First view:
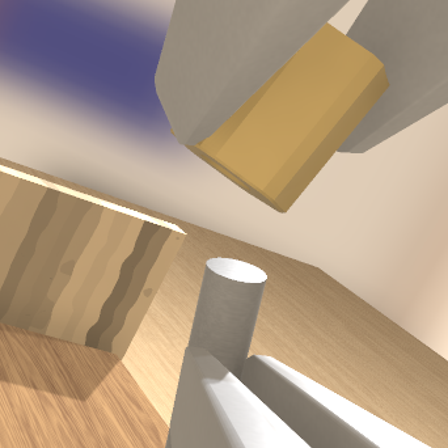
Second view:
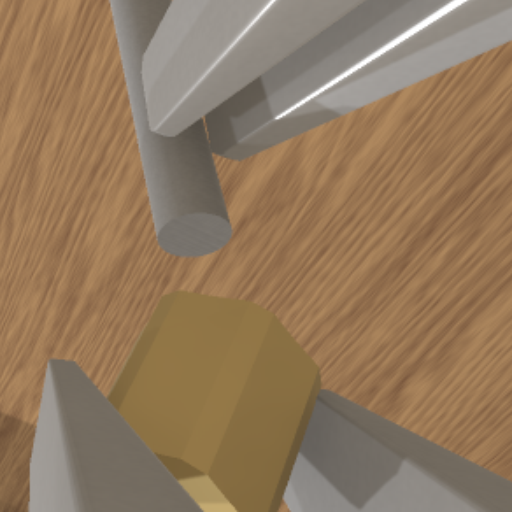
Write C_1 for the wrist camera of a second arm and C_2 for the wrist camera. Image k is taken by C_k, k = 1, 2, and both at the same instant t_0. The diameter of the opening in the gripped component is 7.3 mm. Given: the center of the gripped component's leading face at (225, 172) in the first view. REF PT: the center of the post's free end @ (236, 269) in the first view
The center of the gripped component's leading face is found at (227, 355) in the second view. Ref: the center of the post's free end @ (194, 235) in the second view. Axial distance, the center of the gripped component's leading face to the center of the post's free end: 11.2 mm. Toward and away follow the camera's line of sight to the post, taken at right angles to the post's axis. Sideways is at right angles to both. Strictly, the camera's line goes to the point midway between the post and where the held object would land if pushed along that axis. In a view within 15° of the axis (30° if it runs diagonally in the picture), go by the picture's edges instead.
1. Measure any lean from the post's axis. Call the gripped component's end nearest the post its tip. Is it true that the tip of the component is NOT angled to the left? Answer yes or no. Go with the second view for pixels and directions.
yes
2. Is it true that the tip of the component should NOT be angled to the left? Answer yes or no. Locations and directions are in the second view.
no
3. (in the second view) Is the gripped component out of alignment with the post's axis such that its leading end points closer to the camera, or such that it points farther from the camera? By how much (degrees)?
Farther, 17.0°
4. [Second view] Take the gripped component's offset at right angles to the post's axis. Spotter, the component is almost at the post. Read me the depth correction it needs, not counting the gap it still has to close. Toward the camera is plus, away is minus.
+3.8 mm
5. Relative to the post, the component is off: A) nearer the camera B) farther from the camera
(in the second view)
B
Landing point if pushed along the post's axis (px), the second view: (204, 257)
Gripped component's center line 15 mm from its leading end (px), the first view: (306, 70)
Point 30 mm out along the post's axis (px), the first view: (295, 19)
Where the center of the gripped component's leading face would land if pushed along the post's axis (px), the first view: (205, 258)
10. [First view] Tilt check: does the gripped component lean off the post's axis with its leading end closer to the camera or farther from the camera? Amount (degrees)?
Closer, 18.1°
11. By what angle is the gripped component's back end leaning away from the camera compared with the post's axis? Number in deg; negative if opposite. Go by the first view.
18.1
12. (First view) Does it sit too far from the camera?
Yes.
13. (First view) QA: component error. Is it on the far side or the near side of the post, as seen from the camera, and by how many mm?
Far side, 1.2 mm
